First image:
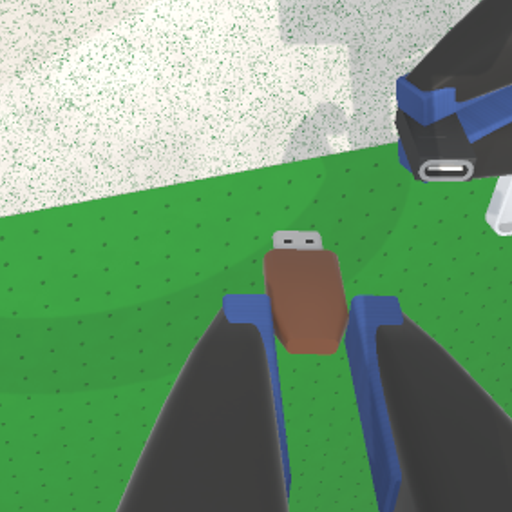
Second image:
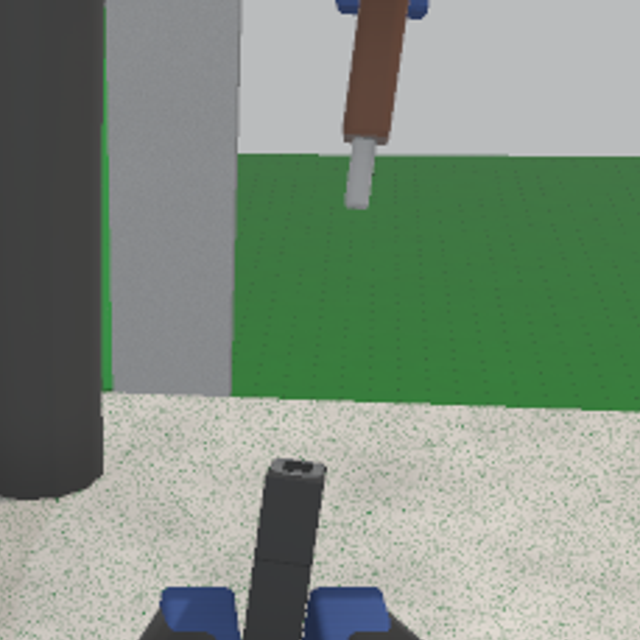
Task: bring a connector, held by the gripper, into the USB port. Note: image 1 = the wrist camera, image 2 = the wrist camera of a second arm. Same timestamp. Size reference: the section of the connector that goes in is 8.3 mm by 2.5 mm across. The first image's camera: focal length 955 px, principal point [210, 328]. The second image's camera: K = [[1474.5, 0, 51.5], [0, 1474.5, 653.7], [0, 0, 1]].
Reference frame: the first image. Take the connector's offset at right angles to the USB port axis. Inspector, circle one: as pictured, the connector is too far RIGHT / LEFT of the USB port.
Left
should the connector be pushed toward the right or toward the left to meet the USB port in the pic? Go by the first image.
toward the right
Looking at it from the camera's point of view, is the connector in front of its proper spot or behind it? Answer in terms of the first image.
front
